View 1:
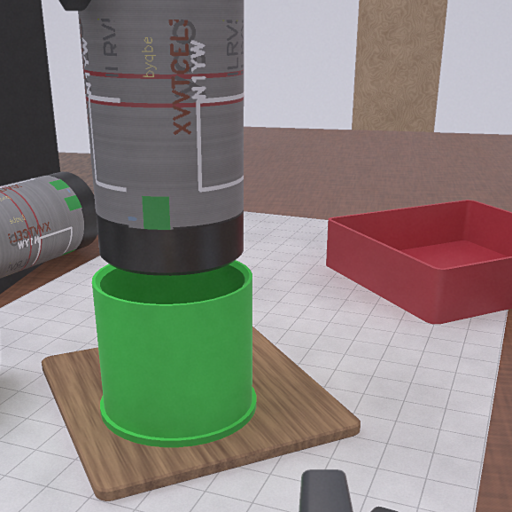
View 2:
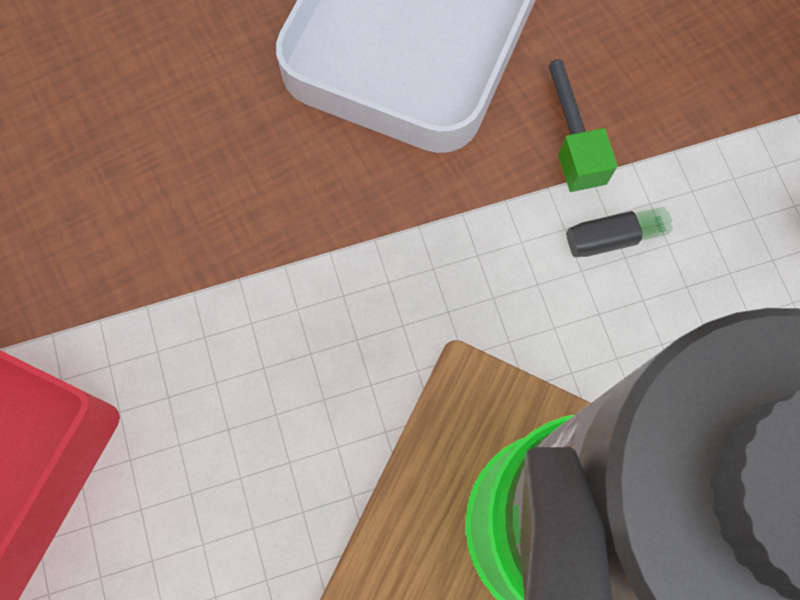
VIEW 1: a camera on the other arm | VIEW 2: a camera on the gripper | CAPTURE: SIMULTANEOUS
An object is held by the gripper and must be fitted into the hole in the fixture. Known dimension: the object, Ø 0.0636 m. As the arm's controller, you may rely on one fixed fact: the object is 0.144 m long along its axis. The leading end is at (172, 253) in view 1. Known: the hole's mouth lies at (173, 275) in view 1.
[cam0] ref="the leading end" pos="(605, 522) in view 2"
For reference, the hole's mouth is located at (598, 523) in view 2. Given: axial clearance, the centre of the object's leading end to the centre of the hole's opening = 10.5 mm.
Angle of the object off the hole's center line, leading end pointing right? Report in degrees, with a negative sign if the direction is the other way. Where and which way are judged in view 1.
0
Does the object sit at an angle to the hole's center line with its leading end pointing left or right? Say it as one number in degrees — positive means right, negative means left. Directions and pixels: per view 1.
0
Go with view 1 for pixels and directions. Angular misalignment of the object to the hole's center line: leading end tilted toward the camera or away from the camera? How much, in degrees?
0 deg
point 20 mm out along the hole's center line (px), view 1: (170, 232)
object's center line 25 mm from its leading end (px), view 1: (170, 197)
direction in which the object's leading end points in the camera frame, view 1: [-0.01, 0.91, 0.42]
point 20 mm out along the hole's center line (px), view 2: (614, 521)
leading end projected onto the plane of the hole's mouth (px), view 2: (597, 522)
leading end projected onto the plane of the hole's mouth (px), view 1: (173, 275)
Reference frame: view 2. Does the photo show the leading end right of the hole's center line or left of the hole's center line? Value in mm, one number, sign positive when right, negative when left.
-0.2
